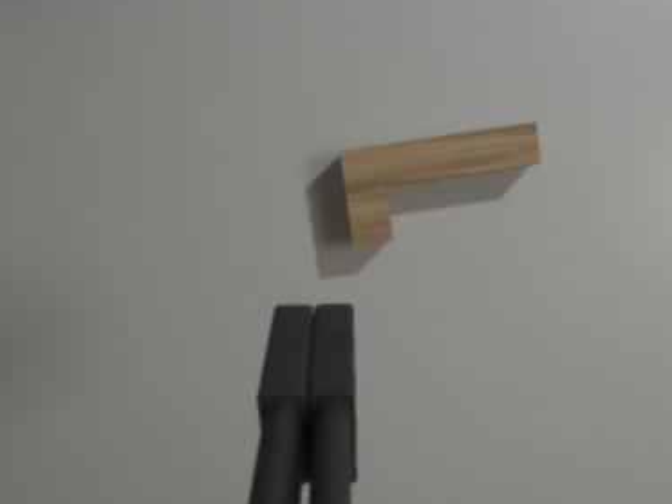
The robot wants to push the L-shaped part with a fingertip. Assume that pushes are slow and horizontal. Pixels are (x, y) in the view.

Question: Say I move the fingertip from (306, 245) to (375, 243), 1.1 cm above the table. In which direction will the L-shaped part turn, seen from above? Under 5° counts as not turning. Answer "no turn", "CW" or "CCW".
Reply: CCW
